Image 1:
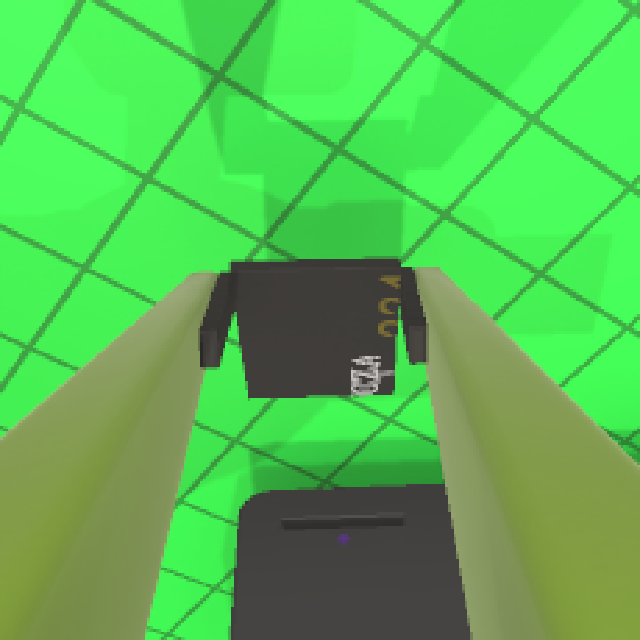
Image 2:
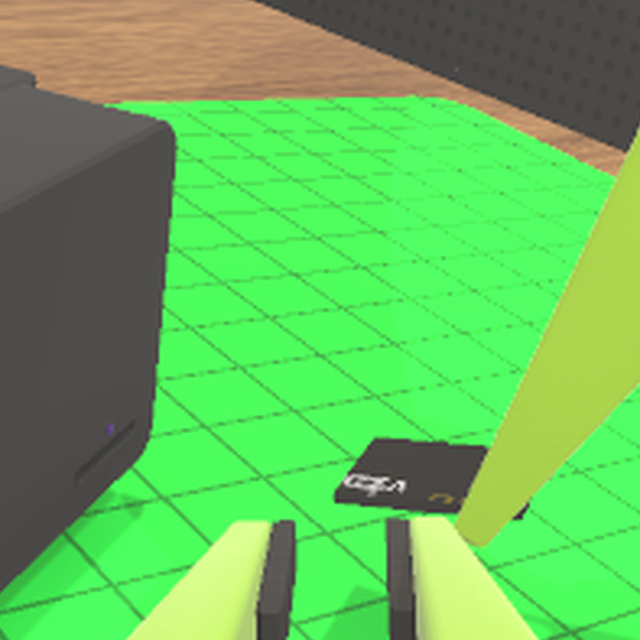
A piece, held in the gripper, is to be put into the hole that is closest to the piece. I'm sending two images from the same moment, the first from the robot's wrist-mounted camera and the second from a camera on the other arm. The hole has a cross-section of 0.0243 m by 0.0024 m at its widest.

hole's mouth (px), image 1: (343, 521)
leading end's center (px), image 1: (321, 392)
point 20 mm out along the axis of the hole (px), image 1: (341, 453)
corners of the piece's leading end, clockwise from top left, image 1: (248, 388), (393, 385), (394, 395), (248, 399)
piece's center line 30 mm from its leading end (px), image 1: (315, 273)
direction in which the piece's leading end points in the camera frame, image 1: [0.00, 0.65, 0.76]
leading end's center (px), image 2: (354, 468)
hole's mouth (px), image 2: (107, 451)
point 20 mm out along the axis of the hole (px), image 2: (210, 481)
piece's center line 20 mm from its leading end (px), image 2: (466, 478)
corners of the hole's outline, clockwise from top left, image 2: (76, 473), (136, 418), (135, 430), (75, 485)
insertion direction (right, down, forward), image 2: [-0.95, -0.28, 0.15]
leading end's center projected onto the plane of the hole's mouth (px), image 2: (117, 400)
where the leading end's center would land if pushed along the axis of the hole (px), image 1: (328, 559)
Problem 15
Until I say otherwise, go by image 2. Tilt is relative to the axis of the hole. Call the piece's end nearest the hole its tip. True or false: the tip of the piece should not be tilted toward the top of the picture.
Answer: False
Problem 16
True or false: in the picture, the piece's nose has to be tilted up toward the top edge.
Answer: True
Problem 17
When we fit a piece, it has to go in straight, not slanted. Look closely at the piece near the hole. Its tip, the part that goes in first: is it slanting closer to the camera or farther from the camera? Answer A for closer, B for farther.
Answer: B
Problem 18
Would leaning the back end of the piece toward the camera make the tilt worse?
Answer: Yes
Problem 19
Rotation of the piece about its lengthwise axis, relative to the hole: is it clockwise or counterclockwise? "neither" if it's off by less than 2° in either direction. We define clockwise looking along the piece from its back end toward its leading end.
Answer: neither
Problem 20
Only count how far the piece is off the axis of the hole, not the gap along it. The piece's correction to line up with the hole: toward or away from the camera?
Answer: Away
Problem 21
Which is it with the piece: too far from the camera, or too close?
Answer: Too close to the camera, 1.7 mm.
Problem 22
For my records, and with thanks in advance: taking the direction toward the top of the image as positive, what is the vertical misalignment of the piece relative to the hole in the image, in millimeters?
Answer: +9.2 mm
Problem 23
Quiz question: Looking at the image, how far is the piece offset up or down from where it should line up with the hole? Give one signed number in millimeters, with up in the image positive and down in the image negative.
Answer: +9.2 mm
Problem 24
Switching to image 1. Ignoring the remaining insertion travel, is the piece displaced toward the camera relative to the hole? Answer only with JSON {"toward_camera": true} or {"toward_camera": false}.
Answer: {"toward_camera": true}
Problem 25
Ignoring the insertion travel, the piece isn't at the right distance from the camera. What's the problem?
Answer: It's too close to the camera.
